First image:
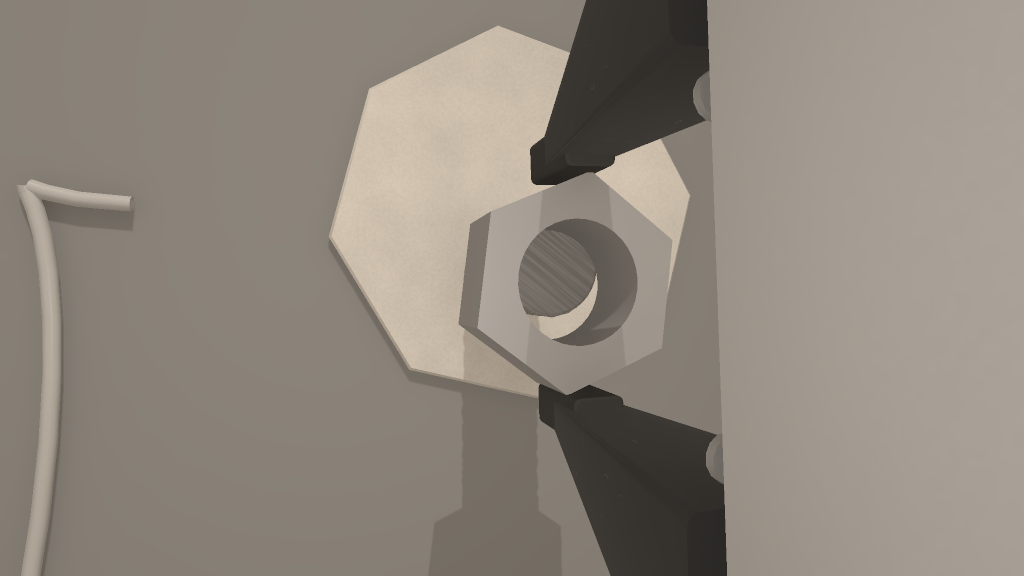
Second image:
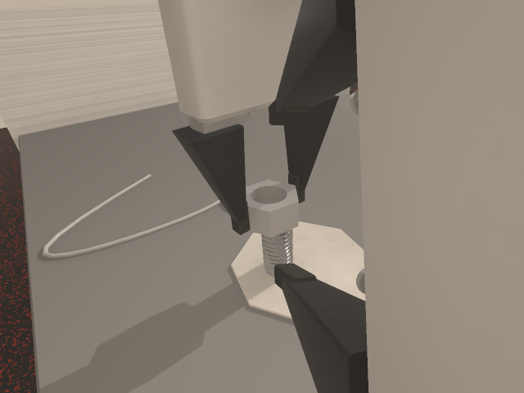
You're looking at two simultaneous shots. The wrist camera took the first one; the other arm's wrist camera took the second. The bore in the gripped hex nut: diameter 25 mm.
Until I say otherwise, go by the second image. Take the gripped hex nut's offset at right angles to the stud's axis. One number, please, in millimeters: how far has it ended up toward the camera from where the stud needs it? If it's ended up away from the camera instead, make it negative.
+1.1 mm

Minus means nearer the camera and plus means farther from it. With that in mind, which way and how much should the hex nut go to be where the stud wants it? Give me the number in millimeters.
+1.1 mm

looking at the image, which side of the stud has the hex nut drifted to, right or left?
left

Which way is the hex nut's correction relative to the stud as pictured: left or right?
Right
